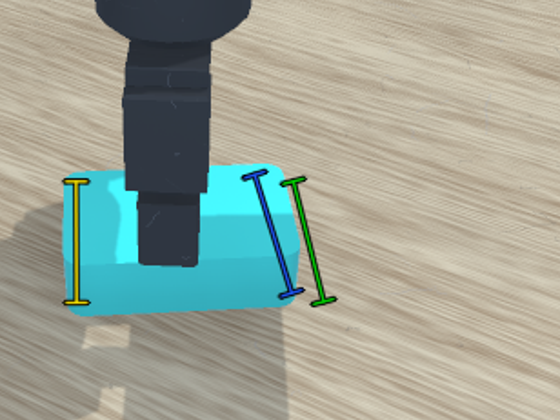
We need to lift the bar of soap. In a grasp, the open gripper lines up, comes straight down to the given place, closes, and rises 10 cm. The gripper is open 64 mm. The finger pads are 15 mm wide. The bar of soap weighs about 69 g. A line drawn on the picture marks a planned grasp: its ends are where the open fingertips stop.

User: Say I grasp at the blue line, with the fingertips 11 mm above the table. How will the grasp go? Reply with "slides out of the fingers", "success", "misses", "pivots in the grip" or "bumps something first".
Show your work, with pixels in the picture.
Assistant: Open fingertips: (254, 174) and (291, 293)
Way in: clear.
The fingers overlap it by 11 mm from their tips.
Width at the pads: 49 mm
Once gripped, the pads press on it head-on.
Weight: about 69 g
Center of mass: (177, 237), 34 mm horizontally from the middle of where it's gripped
The pads can hold that.
Answer: success
